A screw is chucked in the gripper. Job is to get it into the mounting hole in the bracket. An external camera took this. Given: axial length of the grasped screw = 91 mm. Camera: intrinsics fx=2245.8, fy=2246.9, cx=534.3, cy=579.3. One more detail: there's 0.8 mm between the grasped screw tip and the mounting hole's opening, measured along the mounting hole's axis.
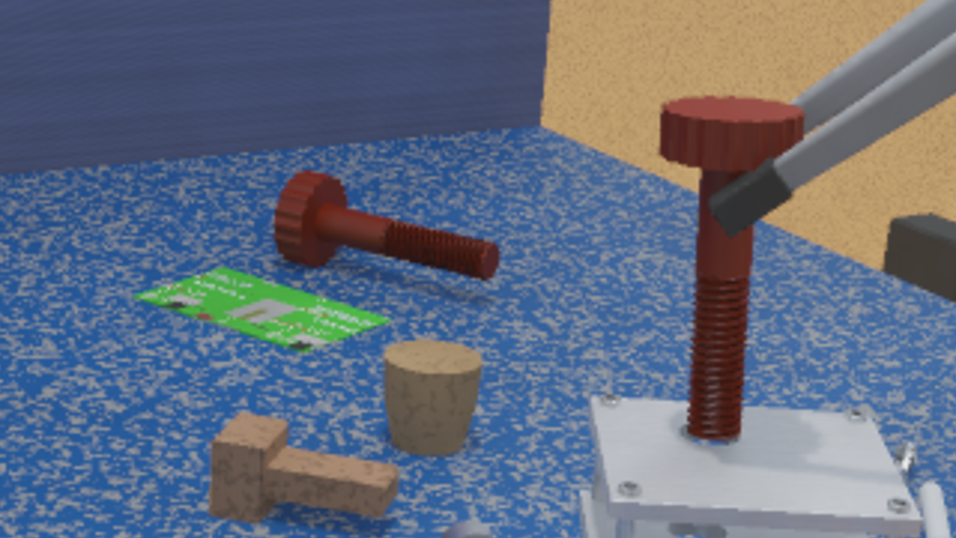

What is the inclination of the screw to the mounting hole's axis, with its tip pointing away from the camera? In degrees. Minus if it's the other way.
-3.0
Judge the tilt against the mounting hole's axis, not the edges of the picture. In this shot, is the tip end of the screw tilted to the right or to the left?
It's tilted to the right.
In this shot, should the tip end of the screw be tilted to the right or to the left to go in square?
It should be tilted to the left.
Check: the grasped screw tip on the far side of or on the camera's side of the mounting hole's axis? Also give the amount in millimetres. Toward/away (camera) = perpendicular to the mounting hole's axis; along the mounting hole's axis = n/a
Unclear from this view: somewhere between 4.0 mm to the camera's side and 7.0 mm to the far side. A closer look or another angle would help.
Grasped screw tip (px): [713, 432]
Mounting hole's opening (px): [709, 433]
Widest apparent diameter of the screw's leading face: 51 px
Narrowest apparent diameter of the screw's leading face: 16 px
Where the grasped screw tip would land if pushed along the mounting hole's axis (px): [713, 435]
